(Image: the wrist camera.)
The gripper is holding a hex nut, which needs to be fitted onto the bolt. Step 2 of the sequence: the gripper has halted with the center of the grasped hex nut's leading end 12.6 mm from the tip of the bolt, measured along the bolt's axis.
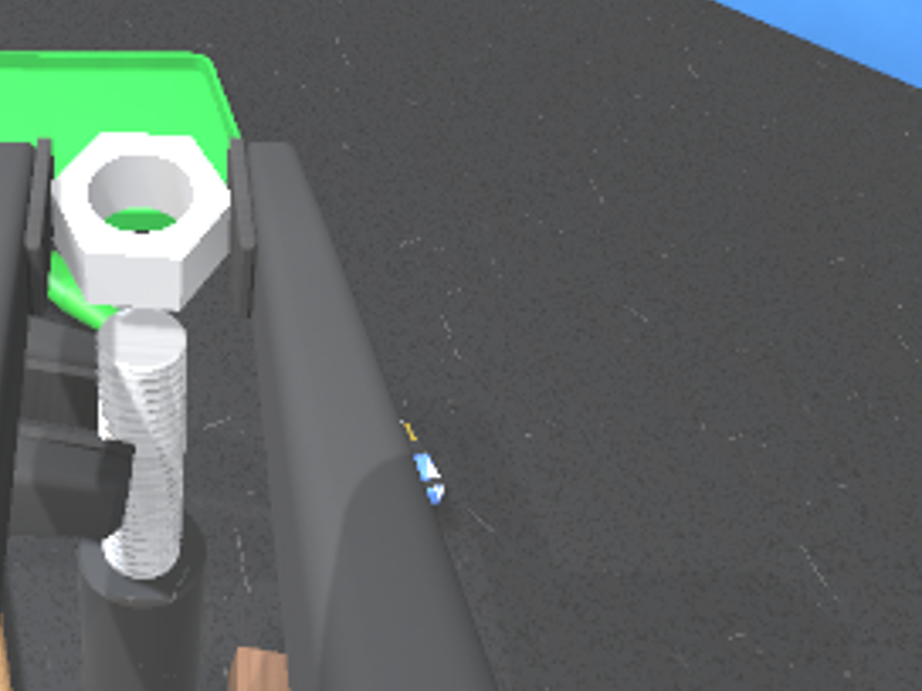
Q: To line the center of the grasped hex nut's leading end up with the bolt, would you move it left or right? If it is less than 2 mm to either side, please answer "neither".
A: neither

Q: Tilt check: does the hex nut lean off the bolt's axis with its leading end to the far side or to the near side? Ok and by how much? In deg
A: far side, 10°

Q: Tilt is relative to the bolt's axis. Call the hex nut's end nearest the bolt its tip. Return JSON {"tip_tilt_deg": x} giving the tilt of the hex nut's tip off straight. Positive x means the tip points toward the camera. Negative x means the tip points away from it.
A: {"tip_tilt_deg": -10}

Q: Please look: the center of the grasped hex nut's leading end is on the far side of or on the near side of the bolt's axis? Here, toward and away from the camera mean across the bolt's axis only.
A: far side
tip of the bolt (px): (141, 336)
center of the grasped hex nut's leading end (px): (140, 246)
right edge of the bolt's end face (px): (186, 336)
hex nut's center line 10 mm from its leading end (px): (140, 193)
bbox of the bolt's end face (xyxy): [97, 305, 186, 369]
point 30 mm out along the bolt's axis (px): (141, 147)
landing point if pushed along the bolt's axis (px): (140, 319)
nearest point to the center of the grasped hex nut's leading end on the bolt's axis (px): (141, 262)
